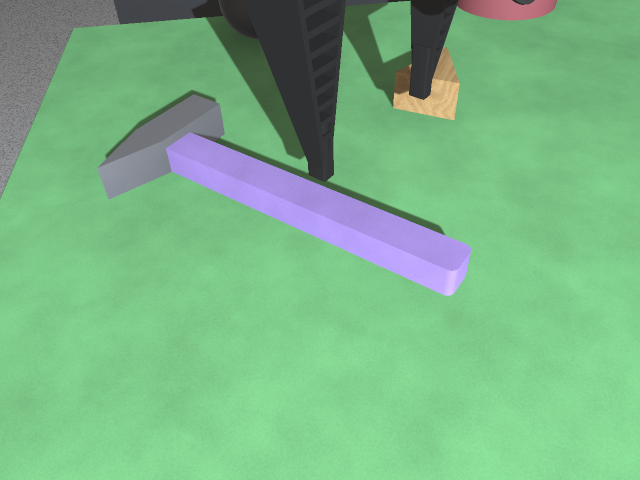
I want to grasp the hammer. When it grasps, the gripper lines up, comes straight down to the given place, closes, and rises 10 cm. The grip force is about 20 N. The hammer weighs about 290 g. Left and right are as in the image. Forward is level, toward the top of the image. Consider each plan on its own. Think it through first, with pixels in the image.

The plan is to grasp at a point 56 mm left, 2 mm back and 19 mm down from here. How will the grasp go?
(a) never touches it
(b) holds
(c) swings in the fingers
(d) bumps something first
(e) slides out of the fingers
Open fingertips: (220, 205) and (321, 129)
Their height above the table: 13 mm
Way in: clear.
The fingers overlap it by 4 mm from their tips.
Width at the pads: 21 mm
Once gripped, the pads press on it about 10° from head-on.
Weight: about 290 g
Center of mass: (184, 147), 58 mm horizontally from the middle of where it's gripped
That's more twist than the pads can resist.
Answer: c

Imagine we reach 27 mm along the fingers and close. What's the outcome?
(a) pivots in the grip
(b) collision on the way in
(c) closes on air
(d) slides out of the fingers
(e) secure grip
Open fingertips: (327, 212) and (412, 137)
Their height above the table: 5 mm
Way in: a finger hits the hammer at (325, 205).
Answer: b
